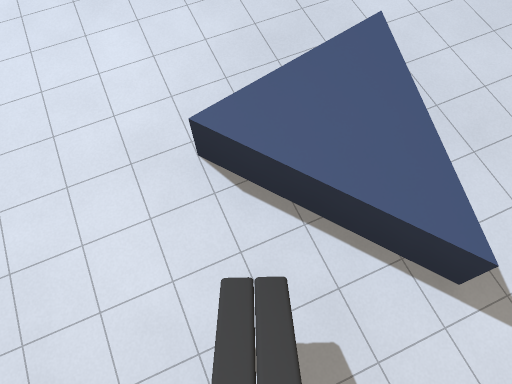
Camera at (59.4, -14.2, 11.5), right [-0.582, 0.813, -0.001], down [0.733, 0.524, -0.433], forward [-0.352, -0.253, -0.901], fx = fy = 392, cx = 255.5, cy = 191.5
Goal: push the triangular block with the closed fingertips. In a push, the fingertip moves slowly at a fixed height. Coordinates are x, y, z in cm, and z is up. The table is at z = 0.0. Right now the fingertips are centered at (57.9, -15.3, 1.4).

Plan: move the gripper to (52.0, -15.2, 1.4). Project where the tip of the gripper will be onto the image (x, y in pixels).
(370, 142)

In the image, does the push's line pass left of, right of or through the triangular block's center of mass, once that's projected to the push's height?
Right of it

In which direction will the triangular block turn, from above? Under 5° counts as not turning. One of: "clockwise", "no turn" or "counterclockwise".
counterclockwise
